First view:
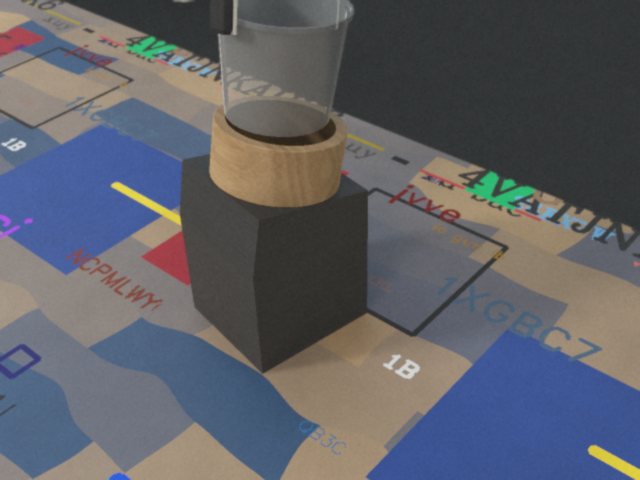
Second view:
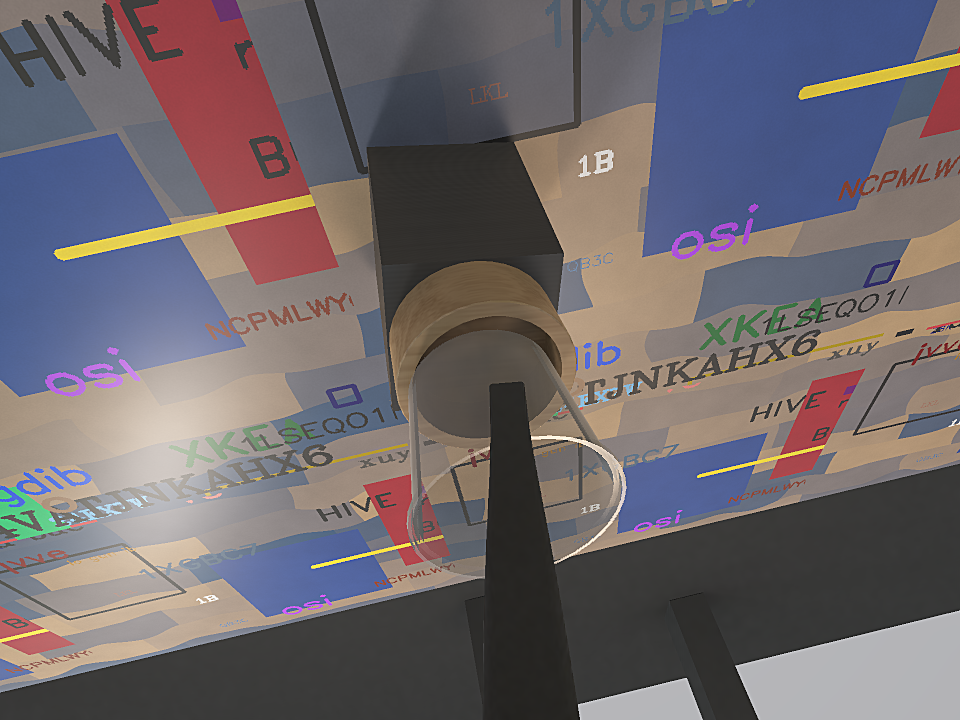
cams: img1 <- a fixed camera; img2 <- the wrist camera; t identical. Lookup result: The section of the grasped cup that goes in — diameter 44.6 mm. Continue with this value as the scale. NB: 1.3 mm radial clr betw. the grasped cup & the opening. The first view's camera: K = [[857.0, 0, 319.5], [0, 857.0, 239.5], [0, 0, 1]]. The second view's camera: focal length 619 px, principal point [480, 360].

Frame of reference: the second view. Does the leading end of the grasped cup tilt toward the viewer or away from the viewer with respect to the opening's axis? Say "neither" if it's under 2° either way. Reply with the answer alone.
toward
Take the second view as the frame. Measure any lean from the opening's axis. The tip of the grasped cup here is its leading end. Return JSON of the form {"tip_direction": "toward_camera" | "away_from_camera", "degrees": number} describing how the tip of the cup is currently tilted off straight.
{"tip_direction": "toward_camera", "degrees": 4}
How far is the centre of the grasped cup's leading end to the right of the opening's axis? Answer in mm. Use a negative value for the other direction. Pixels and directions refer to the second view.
-3
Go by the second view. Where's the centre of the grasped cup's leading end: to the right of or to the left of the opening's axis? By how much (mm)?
3 mm left
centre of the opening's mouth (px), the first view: [281, 121]
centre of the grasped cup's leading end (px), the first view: [277, 112]
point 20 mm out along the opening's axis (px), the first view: [286, 76]
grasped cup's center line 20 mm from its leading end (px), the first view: [279, 68]
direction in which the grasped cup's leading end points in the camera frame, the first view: [-0.08, 0.83, 0.55]
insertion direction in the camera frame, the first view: [-0.13, 0.85, 0.51]
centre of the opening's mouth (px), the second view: [488, 381]
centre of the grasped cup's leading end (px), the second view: [481, 388]
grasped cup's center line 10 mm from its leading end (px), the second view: [488, 411]
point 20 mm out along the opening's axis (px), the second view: [503, 424]
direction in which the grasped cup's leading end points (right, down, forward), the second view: [-0.20, -0.63, 0.75]
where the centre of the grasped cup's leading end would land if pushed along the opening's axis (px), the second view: [479, 383]
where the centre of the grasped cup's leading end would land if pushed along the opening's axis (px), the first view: [276, 119]
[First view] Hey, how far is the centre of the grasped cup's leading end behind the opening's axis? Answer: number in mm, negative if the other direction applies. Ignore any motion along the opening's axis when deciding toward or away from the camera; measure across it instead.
+2
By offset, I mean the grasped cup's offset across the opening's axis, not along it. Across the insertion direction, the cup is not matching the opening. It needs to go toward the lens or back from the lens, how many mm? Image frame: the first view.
Toward the lens, 2 mm.
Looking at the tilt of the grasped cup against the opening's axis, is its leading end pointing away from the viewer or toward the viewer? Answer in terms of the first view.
away
